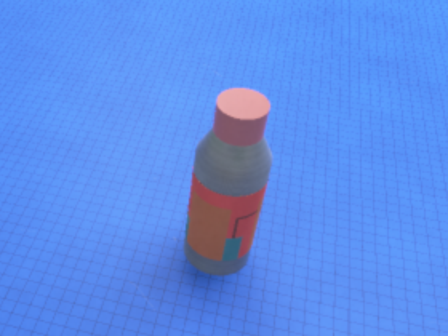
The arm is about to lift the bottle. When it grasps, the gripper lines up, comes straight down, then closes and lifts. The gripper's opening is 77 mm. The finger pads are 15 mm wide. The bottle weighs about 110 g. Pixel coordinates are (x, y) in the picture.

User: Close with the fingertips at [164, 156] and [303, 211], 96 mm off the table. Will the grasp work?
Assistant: No
